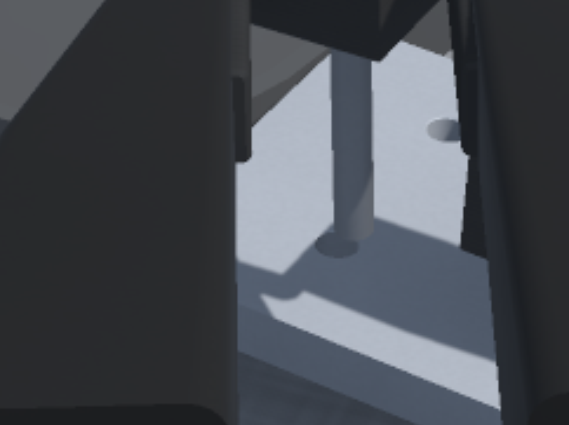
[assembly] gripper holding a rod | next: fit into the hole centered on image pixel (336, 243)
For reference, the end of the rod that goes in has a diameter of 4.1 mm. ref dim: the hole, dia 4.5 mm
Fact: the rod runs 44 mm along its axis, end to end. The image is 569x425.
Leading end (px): x=354, y=228
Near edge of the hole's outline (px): x=335, y=256
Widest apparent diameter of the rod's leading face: 40 px
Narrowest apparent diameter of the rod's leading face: 24 px
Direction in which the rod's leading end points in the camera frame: [0.02, 0.88, 0.48]

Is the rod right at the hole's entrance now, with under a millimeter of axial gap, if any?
No
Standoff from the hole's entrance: 10 mm
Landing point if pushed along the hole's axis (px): x=347, y=309

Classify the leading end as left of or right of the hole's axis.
Right

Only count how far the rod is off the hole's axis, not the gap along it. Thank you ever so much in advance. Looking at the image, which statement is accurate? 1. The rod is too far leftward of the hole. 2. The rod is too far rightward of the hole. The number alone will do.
2

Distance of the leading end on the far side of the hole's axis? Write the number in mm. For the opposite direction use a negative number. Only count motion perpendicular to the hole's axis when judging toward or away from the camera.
-11

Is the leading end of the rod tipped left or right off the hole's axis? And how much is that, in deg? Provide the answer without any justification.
Right, 5 degrees
